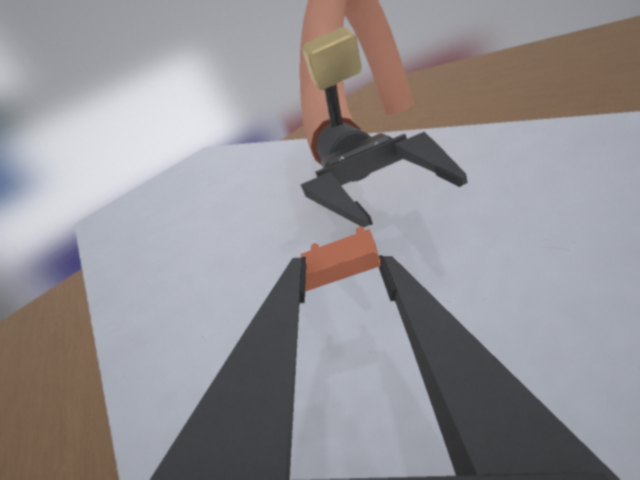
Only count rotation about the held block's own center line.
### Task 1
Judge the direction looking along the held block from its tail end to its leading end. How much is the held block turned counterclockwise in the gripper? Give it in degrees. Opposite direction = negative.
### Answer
23
